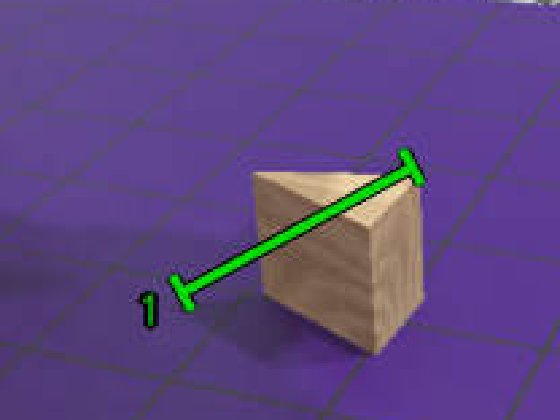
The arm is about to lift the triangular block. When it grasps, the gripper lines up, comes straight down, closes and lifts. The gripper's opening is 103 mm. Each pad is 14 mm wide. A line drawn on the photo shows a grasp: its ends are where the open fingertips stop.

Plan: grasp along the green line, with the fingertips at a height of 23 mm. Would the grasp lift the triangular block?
Yes.
